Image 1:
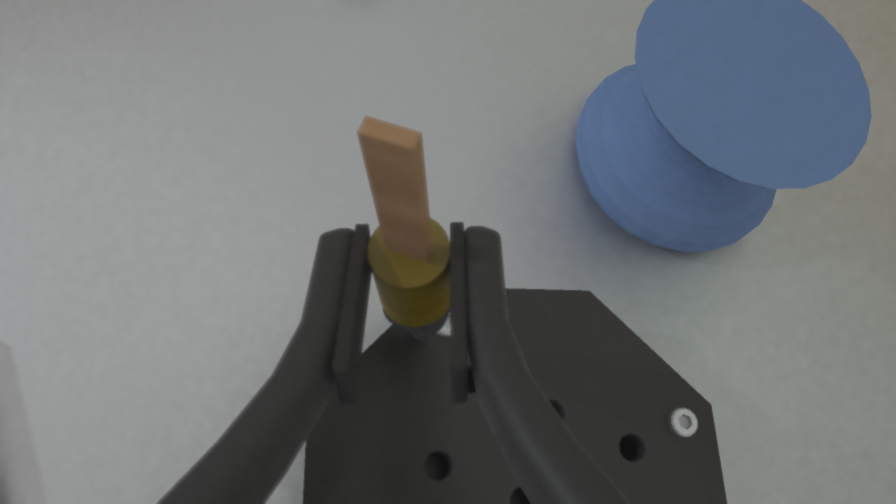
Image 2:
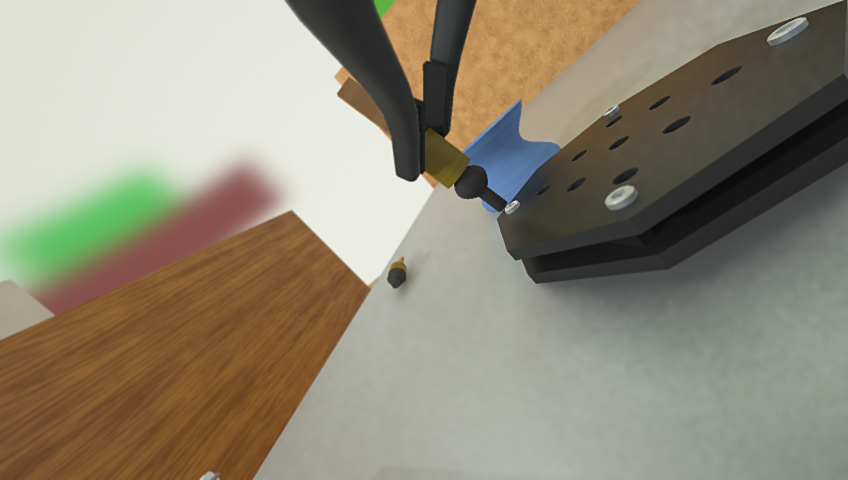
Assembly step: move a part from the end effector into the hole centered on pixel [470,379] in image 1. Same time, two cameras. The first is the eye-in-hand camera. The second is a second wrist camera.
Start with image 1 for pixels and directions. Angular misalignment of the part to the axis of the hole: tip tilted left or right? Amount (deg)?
11° right

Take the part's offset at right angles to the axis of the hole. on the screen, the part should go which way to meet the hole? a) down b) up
a

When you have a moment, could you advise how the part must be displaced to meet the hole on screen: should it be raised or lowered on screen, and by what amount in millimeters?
Lowered, 8.3 mm

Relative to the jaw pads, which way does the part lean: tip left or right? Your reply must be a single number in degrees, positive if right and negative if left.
0

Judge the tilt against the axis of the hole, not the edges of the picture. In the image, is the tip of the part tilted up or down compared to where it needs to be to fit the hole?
down

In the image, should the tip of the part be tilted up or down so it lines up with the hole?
up

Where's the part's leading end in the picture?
[422, 329]

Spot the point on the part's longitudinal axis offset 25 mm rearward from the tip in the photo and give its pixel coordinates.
[413, 275]

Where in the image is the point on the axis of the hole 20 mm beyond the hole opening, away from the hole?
[494, 358]

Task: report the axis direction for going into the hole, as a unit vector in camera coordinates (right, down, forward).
[-0.16, 0.36, 0.92]

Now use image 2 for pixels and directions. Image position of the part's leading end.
[503, 206]

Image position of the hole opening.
[543, 190]

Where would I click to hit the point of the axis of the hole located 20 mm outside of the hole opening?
[503, 142]

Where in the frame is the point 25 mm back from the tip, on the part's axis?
[442, 161]

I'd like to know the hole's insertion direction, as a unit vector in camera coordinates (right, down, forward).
[0.67, 0.72, 0.15]

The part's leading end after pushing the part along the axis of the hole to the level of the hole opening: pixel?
[511, 216]

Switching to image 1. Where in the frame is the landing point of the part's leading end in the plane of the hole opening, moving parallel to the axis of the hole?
[419, 334]
